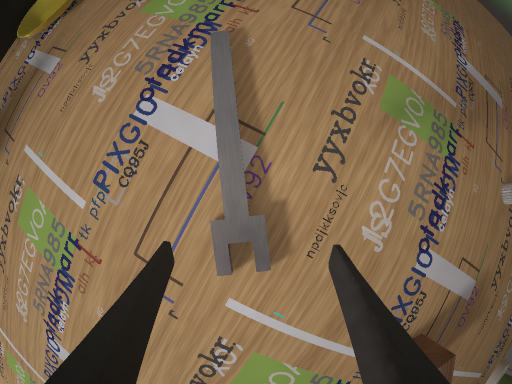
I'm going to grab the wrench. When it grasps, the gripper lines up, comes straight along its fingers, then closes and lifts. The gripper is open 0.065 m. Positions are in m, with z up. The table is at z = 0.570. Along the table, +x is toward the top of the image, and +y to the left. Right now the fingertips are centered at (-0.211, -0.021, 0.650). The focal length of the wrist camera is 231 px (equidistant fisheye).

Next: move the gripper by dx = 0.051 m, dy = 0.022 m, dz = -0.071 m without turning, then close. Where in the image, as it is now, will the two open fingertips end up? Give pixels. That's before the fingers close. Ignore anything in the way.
(178, 166) and (266, 167)

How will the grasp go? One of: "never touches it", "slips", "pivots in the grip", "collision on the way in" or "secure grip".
secure grip

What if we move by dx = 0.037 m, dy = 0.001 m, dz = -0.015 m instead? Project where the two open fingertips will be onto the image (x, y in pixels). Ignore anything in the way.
(182, 169) and (316, 171)

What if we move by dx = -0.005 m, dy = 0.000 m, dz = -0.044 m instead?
(197, 250) and (306, 252)

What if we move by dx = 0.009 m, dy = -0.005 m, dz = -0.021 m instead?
(196, 227) and (327, 229)

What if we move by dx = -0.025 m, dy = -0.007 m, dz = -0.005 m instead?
(194, 305) and (338, 304)
